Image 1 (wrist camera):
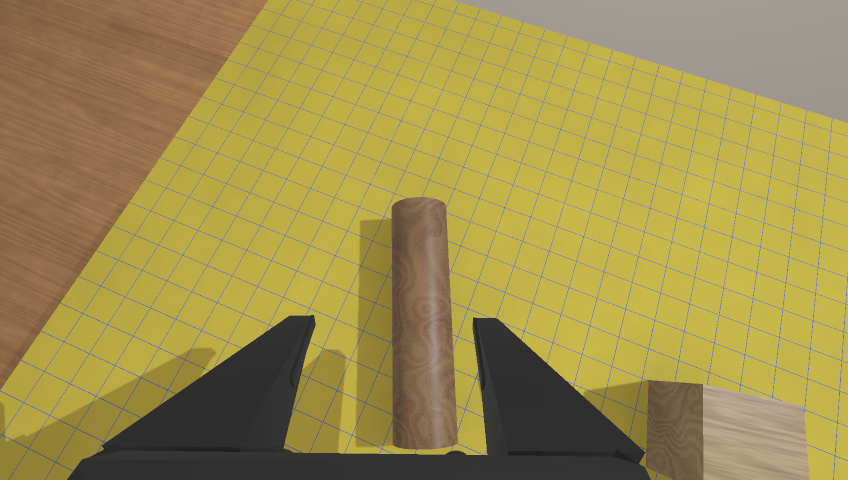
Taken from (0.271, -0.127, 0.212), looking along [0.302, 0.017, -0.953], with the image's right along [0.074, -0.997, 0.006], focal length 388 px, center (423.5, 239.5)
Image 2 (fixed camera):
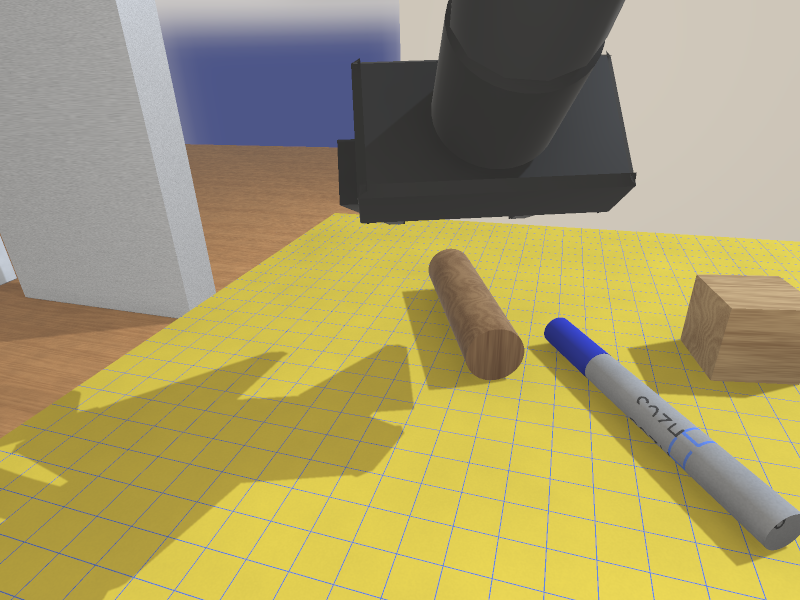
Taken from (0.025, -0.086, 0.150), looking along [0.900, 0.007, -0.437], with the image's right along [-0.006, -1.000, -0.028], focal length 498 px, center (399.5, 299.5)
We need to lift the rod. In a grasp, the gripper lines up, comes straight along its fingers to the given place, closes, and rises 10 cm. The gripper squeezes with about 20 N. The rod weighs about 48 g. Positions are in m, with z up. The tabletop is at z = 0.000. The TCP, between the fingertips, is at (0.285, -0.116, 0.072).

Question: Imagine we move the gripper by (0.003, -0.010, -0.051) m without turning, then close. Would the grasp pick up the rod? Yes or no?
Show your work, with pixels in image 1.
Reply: Open fingertips: (364, 327) and (481, 328)
Their height above the table: 0.021 m
Way in: clear.
The fingers overlap it by 0.016 m from their tips.
Width at the pads: 0.027 m
Once gripped, the pads press on it about 15° from head-on.
Weight: about 48 g
Center of mass: (421, 314)
The pads can hold that.
Answer: Yes

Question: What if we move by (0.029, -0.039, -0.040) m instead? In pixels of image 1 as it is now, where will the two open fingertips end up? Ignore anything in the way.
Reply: (428, 272) and (546, 274)

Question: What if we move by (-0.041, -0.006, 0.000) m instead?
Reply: (313, 449) and (487, 451)

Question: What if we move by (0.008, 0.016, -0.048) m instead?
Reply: (310, 310) and (427, 312)

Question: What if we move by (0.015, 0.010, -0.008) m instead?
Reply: (301, 279) and (445, 281)
